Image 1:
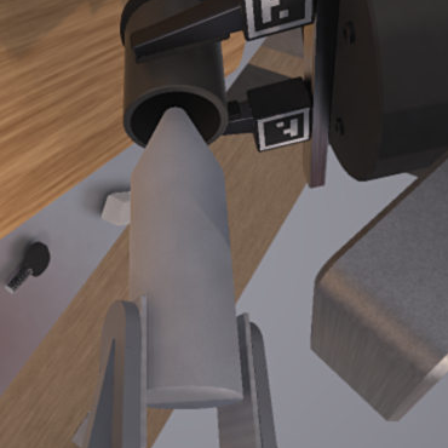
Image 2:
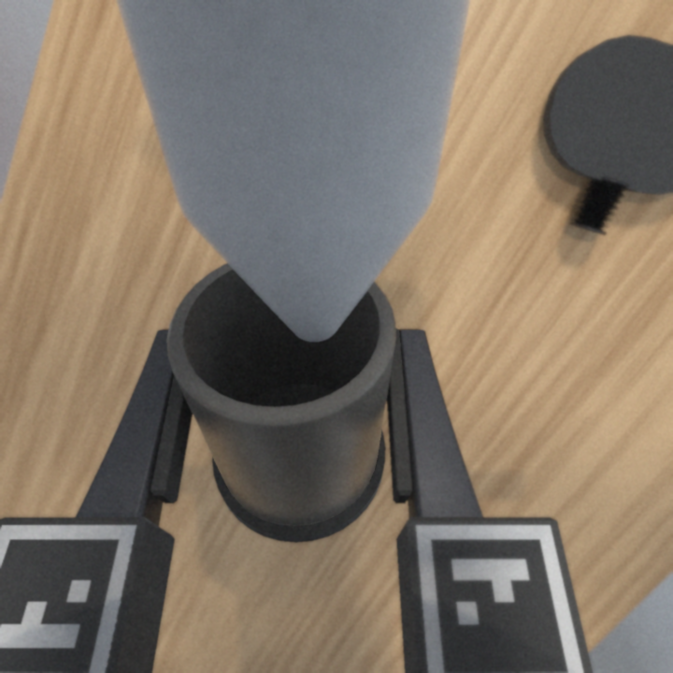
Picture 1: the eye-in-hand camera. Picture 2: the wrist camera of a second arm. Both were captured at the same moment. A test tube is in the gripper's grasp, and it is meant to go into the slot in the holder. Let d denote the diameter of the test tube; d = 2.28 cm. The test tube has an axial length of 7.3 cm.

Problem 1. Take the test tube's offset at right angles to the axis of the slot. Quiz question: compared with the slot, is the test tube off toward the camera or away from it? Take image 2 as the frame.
Toward it

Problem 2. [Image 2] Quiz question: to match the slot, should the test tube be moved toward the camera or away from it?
Away from it

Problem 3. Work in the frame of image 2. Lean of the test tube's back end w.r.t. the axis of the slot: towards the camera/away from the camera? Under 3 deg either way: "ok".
ok

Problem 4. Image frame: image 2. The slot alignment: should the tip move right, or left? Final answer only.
Left

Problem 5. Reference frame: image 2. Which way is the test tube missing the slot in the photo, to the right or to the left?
It's missing it to the right.
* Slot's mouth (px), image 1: [175, 123]
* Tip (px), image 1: [175, 114]
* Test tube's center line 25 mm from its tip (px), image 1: [177, 195]
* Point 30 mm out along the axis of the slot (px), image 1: [178, 219]
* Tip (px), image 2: [314, 323]
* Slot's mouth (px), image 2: [282, 322]
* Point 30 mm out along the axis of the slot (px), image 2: [247, 66]
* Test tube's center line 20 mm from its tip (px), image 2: [307, 180]
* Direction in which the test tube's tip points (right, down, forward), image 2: [0.00, 0.63, 0.78]
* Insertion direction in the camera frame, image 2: [0.00, 0.63, 0.78]
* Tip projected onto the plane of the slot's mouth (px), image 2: [315, 326]
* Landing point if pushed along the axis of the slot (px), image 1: [174, 113]
